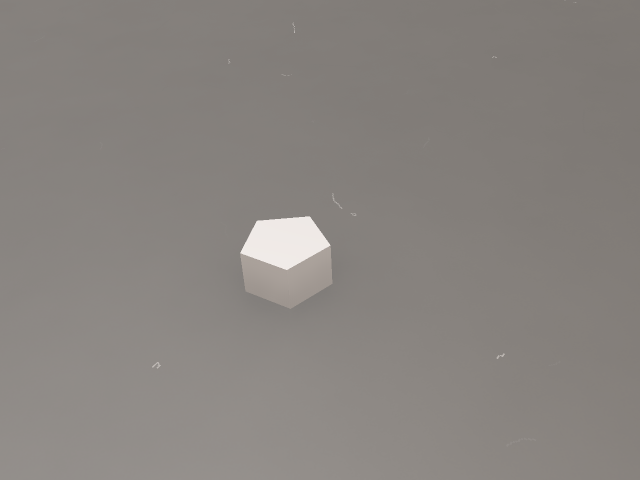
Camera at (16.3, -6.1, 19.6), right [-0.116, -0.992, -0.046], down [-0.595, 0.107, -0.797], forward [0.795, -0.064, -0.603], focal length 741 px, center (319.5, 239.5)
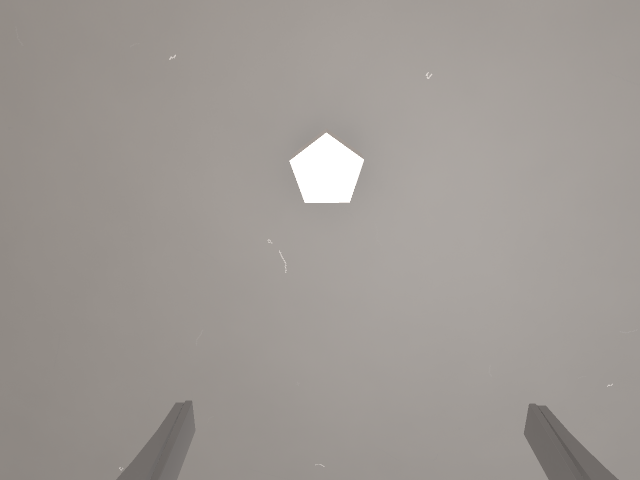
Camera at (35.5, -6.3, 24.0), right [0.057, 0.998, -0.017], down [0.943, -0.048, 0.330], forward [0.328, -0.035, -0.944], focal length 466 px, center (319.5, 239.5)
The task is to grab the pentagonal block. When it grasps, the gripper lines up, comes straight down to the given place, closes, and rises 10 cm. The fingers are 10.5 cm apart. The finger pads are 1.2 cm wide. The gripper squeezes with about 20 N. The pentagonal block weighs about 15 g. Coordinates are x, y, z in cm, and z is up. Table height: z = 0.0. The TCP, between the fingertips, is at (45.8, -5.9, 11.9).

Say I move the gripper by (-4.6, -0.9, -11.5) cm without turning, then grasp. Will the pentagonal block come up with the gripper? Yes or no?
Yes

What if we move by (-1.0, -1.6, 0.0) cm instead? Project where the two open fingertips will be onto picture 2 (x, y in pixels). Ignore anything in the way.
(138, 390) and (475, 393)

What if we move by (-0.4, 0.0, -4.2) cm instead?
(221, 335) and (484, 336)

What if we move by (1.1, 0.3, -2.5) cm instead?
(224, 394) and (504, 396)
